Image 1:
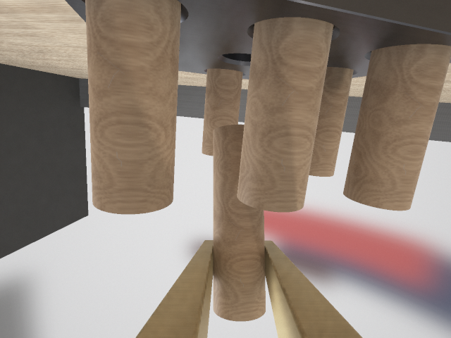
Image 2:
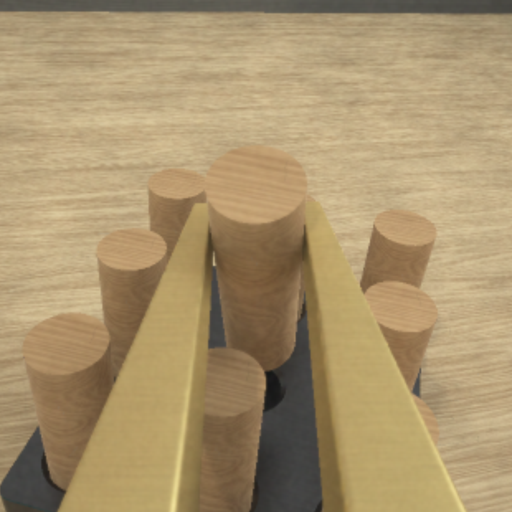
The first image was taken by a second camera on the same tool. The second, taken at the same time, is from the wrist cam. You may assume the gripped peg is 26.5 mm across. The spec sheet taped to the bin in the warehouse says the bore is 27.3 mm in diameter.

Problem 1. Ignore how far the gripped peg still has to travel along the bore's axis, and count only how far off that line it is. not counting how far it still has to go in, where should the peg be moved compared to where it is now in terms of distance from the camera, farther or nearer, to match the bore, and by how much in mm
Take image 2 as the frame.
farther, 9.4 mm

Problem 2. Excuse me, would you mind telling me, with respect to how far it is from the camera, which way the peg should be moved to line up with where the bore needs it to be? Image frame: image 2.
Farther from the camera

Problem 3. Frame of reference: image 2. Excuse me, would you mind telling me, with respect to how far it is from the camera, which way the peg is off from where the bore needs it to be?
Too near the camera

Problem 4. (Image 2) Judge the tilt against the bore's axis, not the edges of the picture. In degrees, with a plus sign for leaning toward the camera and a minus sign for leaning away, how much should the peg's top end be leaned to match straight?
-19°

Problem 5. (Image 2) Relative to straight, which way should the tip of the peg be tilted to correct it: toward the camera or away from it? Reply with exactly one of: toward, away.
toward

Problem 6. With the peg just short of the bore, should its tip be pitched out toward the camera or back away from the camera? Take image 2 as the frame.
Out toward the camera

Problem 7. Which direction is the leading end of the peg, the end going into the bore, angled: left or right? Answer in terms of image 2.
right

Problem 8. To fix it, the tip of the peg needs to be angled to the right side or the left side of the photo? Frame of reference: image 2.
It needs to be angled to the left side.

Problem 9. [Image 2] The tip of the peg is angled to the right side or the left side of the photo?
It is angled to the right side.

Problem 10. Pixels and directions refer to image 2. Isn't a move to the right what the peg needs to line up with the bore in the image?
No

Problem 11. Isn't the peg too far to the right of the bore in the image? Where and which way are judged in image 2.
Yes
